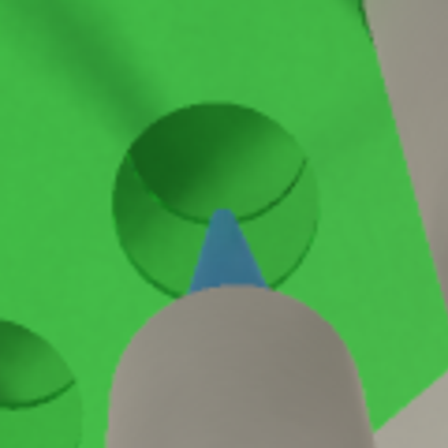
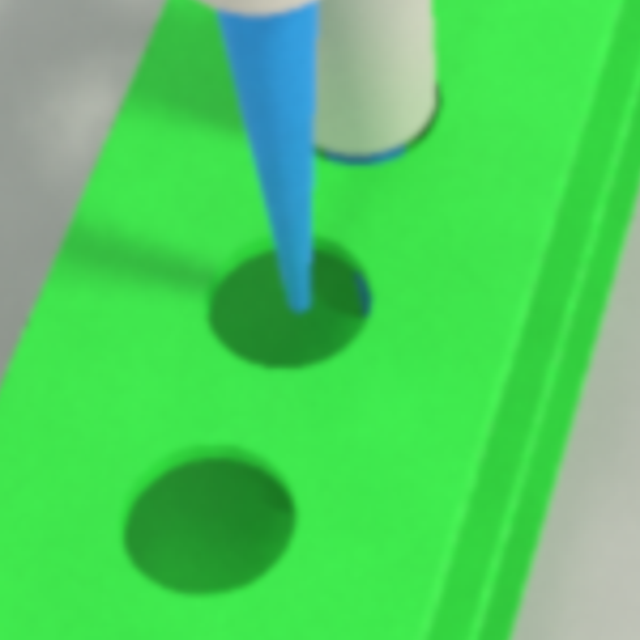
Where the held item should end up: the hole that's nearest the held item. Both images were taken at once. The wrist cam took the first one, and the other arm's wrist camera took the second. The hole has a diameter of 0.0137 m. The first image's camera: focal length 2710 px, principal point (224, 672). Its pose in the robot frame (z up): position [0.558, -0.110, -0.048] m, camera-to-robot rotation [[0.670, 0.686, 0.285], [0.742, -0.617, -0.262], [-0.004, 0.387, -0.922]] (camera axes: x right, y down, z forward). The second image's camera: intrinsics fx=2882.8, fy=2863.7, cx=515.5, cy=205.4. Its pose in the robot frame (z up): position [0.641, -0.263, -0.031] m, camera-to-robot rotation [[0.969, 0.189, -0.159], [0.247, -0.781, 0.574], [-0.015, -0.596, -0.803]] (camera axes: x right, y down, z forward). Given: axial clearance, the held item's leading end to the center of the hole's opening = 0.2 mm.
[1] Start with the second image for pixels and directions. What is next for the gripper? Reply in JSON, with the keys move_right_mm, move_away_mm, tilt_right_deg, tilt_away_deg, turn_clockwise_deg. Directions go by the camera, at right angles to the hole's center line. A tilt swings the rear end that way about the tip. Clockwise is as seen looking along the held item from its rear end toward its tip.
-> {"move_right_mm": -0.8, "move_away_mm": 0.6, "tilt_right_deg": -1, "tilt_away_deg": -1, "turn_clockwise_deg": 0}
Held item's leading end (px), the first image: (223, 220)
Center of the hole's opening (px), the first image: (215, 206)
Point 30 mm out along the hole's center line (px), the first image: (212, 329)
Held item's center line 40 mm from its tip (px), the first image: (235, 391)
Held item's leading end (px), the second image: (299, 303)
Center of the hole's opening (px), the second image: (288, 299)
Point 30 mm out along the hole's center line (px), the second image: (256, 69)
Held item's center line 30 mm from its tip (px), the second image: (273, 67)
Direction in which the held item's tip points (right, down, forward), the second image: [0.00, 0.61, 0.79]
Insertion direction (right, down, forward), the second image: [0.02, 0.60, 0.80]
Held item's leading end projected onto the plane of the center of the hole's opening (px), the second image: (299, 304)
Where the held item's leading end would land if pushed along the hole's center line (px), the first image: (223, 219)
